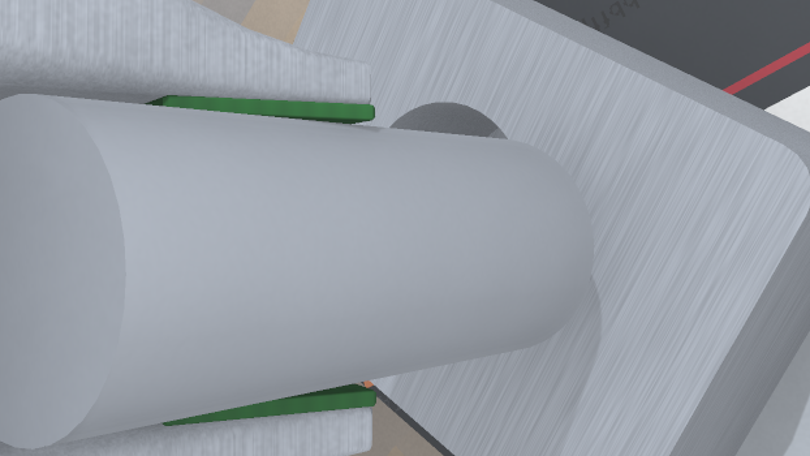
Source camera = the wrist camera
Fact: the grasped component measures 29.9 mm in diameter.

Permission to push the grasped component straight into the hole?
Not yet. Move the grasped component 6.6 mm up in the image and 17.3 mm farther from the camera. Then guide it straight in.
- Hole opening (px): (438, 201)
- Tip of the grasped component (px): (496, 244)
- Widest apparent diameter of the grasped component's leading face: 212 px
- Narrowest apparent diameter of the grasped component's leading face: 180 px
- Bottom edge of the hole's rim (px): (441, 301)
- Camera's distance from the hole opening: 16.4 cm
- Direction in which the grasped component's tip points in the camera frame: [0.66, 0.04, 0.75]
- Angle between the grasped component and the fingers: 23.7 deg
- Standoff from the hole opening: 10.7 mm
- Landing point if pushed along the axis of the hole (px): (535, 242)
